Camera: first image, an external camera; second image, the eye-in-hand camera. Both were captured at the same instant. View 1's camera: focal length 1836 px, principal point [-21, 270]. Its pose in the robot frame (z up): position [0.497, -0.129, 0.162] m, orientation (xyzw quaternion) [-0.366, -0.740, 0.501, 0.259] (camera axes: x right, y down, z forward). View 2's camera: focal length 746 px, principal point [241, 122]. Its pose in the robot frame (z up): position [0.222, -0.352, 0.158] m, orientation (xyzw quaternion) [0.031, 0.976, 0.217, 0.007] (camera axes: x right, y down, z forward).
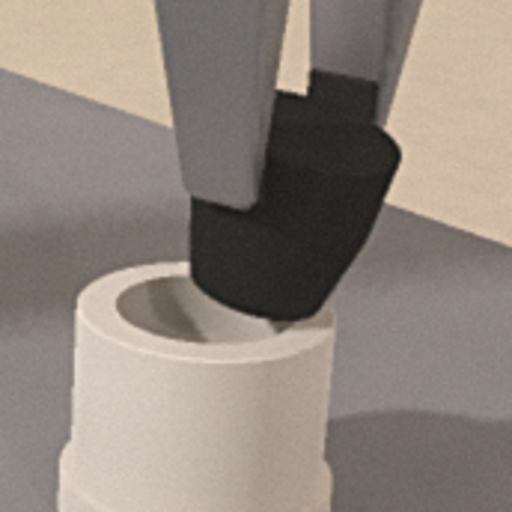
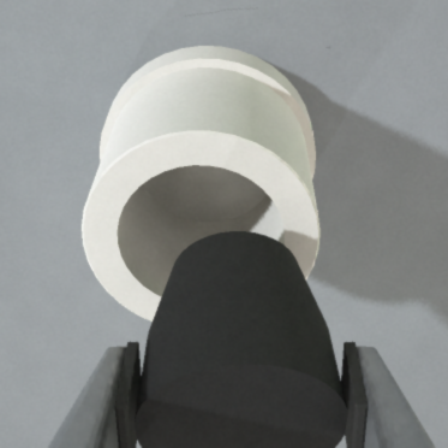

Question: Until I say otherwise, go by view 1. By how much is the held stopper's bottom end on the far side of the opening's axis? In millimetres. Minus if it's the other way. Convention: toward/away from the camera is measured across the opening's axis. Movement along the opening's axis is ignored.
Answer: 2.6

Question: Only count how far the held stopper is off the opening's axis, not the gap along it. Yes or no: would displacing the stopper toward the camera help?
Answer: Yes

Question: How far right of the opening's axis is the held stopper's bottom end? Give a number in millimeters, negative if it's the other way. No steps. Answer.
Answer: 8.3

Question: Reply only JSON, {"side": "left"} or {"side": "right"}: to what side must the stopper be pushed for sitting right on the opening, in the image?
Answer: {"side": "left"}

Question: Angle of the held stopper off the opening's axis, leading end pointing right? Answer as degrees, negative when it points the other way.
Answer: -12

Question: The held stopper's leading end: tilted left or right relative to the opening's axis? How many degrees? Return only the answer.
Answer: 12° left

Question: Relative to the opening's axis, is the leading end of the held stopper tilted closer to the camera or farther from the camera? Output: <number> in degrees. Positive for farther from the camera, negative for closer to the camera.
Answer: 5
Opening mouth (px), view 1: [205, 308]
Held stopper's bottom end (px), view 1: [255, 286]
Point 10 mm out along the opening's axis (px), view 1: [209, 254]
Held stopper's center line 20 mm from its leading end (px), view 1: [287, 184]
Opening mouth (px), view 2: [201, 239]
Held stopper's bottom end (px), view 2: [235, 275]
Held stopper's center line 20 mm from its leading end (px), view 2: [239, 368]
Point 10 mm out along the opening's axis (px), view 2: [198, 271]
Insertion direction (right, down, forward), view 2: [0.00, -0.42, 0.91]
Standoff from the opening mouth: 3.8 mm
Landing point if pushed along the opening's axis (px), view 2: [235, 263]
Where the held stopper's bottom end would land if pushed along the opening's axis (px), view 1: [253, 305]
